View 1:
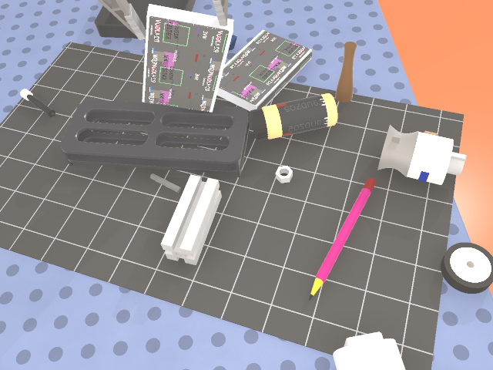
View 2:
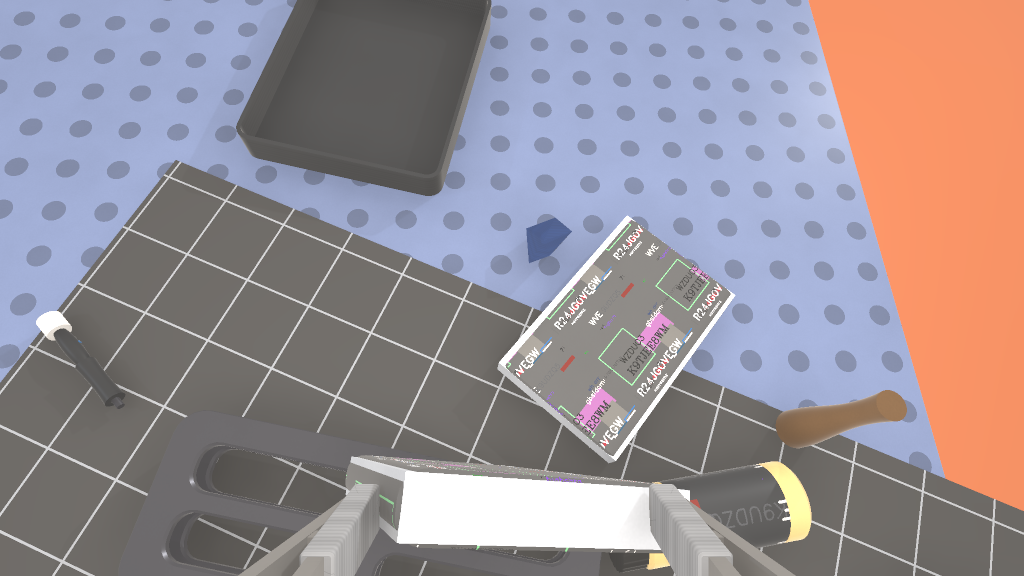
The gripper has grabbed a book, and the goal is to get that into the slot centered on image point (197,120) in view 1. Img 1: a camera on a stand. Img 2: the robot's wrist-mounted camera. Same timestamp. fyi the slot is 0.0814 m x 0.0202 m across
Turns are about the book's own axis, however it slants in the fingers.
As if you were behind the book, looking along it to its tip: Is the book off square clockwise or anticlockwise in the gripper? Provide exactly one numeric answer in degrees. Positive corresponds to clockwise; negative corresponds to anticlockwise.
5

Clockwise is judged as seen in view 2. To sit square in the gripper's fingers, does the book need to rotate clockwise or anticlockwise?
anticlockwise

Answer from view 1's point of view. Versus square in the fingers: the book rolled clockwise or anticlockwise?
clockwise
